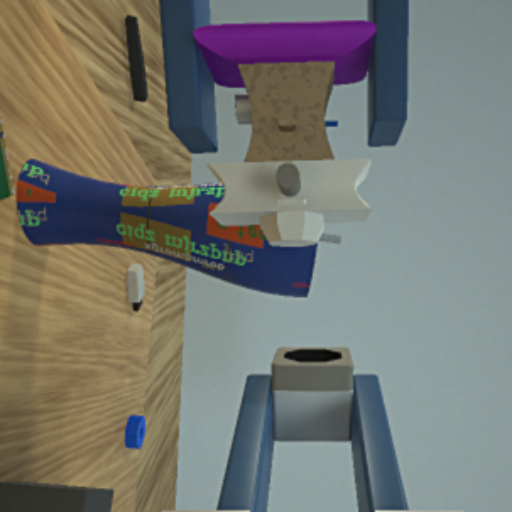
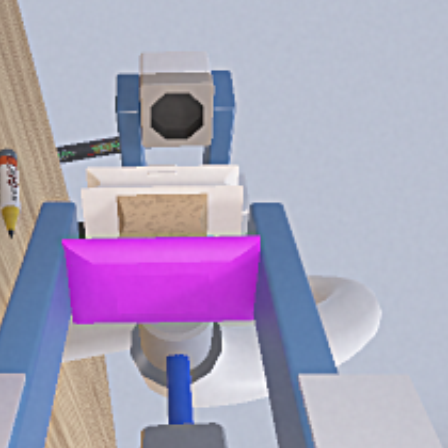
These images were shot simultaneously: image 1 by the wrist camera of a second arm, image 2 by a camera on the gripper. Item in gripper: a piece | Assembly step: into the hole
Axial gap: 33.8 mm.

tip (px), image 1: [293, 243]
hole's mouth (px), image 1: [312, 355]
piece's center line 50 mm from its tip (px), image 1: [287, 47]
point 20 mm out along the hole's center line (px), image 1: [313, 291]
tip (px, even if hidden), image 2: [163, 184]
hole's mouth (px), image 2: [177, 116]
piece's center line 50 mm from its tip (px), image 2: [162, 286]
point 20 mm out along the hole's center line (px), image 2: [179, 149]
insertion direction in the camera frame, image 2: [-0.04, -0.66, 0.75]
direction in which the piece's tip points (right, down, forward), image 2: [-0.01, -0.54, 0.84]
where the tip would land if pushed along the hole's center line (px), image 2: [160, 126]
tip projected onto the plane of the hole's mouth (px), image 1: [294, 357]

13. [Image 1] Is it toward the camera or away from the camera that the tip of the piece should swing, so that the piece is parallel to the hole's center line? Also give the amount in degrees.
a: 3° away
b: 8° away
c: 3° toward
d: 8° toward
b

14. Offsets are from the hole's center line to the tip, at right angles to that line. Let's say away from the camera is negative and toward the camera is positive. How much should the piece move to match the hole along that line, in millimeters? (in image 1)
-3 mm

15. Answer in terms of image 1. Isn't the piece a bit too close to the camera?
Yes

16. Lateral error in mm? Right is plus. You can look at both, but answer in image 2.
-6 mm

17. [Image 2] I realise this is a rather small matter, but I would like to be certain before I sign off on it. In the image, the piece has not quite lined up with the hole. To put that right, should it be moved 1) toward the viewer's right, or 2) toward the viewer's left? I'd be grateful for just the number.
1
